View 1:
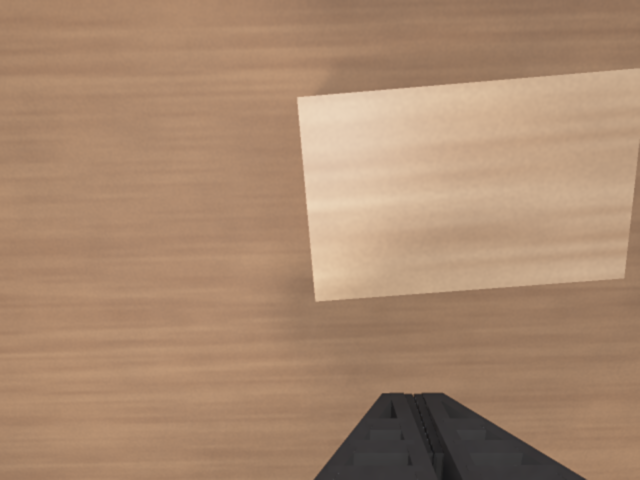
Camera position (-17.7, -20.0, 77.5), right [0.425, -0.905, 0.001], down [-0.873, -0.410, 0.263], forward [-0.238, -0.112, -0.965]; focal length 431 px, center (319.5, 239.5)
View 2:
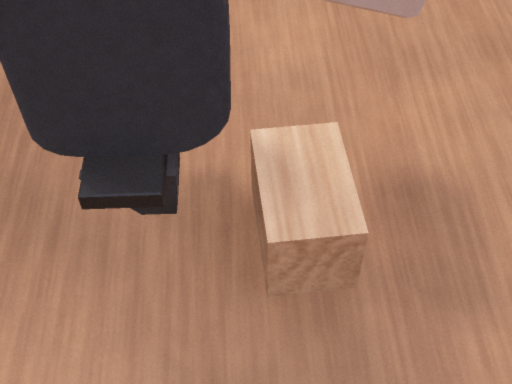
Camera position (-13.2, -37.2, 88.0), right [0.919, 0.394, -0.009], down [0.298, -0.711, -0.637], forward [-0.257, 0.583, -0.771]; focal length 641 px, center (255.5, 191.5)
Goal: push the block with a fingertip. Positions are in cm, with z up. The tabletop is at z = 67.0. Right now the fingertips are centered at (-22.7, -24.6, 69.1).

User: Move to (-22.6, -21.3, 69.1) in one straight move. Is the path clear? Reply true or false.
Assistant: true

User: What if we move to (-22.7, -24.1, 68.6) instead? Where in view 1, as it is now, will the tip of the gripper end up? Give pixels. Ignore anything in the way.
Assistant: (386, 396)

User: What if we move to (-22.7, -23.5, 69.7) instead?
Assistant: (371, 418)

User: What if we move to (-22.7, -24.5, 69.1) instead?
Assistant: (407, 416)

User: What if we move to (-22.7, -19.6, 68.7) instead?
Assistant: (209, 324)
